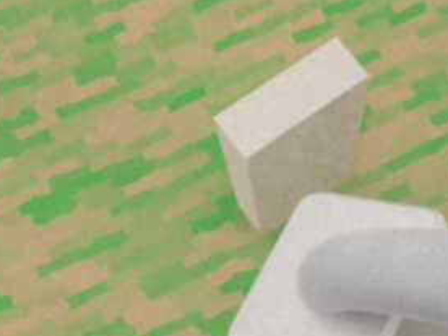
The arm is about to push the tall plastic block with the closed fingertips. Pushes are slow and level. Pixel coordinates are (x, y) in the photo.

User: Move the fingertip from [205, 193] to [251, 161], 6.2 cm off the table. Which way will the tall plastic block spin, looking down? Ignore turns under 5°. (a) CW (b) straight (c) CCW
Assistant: b
